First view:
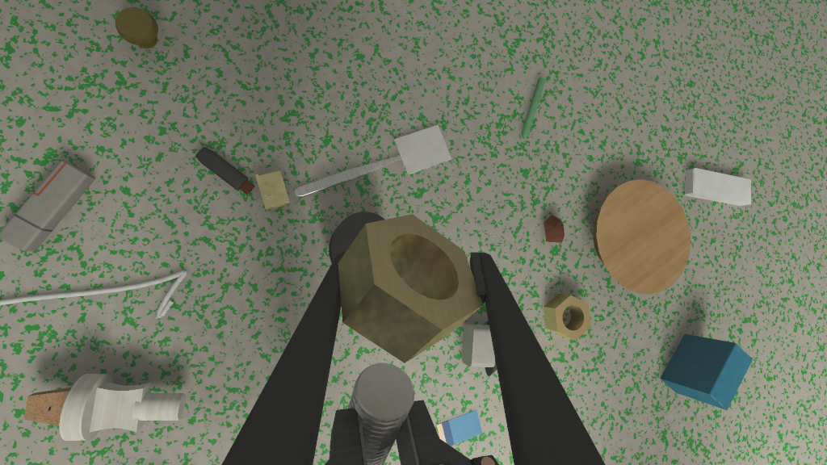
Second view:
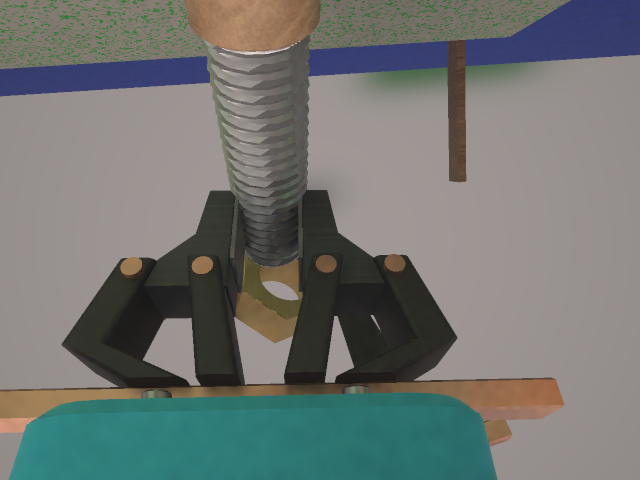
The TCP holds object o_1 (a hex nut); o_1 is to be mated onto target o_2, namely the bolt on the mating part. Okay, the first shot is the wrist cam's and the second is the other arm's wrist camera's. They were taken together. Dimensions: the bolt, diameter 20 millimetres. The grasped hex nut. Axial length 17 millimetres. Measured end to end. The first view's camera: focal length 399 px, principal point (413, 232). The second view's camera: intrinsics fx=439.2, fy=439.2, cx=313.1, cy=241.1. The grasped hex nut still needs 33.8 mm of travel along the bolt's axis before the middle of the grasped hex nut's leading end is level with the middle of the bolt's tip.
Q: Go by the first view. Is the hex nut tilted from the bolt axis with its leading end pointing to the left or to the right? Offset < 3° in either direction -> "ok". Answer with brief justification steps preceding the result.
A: Leading end at (392, 301)
10 mm back along its center line: (411, 280)
If it were straight, that would be at (400, 276)
The difference has a component of 11.5 px to the right
At about 3.78 px/mm, that's 11.5 / 3.78 = 3.0 mm
Its tail end leans asin(3.0 / 10) = 17° that way, so its leading end points to the left
=> left

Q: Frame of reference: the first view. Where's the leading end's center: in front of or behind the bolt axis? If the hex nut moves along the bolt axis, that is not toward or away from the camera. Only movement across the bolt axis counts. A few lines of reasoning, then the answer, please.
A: The first view: leading end at (392, 301), bolt at (385, 389)
The second view: leading end at (286, 277), bolt at (273, 241)
Let g be the gap along the axis, d the offset away from the first view's camera, and s the offset to the right in the first view
s ≈ -6.4 mm
In the first view it looks 21.9 mm out along the axis: 0.5 g + 0.87 d + 0.04 s = 21.9
In the second view it looks 13.6 mm out along the axis: 0.6 g - 0.75 d + 0.3 s = 13.6
Solving: g = 33.6 mm, d = 6.2 mm
=> behind
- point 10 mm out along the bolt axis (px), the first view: (391, 372)
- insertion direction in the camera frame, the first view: [-0.23, 0.74, 0.63]
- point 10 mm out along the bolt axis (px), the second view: (275, 260)
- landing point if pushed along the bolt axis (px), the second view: (283, 219)
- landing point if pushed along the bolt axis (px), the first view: (372, 365)
